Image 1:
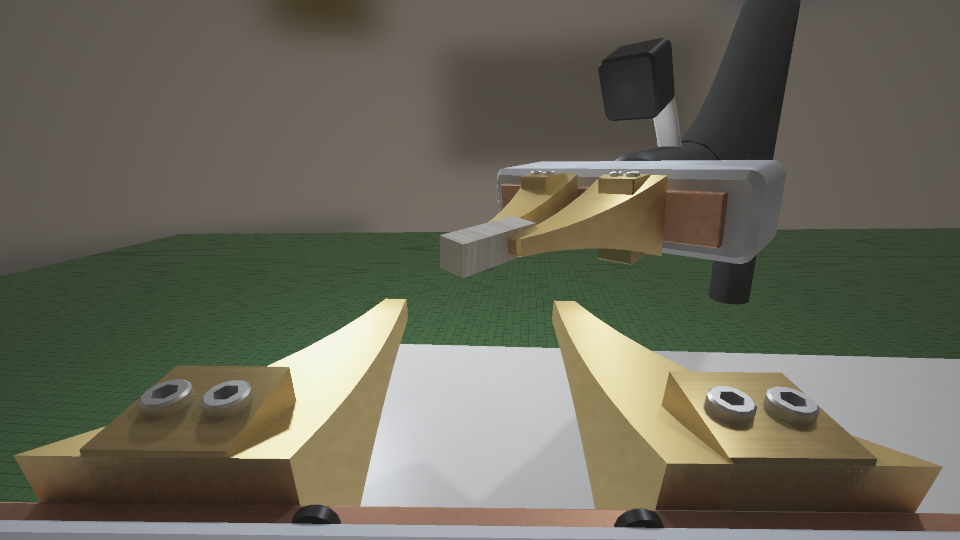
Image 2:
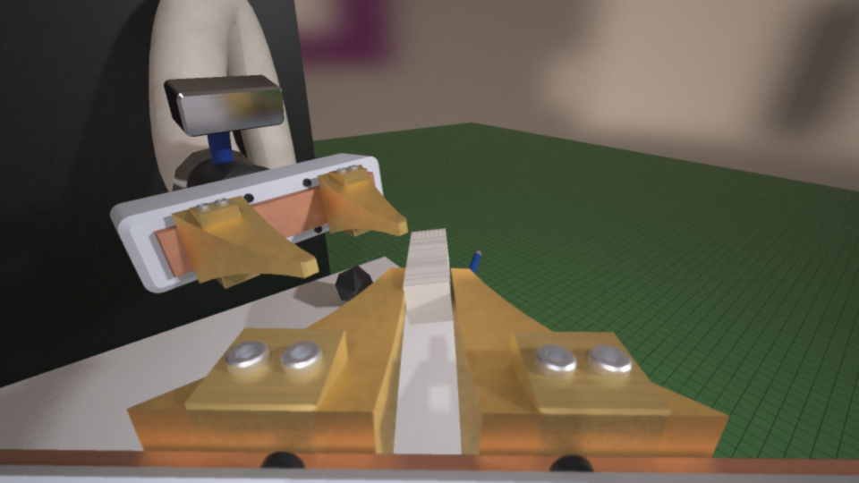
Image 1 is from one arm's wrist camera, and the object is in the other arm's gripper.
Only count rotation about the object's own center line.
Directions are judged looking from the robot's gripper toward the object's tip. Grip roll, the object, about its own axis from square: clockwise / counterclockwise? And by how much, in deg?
Counterclockwise, 7 degrees

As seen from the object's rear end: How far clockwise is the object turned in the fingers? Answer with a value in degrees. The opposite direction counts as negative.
-7

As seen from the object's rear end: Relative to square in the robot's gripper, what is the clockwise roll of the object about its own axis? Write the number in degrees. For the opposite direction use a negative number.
-7

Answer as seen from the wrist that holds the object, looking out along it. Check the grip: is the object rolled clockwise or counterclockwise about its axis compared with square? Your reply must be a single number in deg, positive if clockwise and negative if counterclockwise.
-7

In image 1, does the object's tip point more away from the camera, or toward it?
Toward
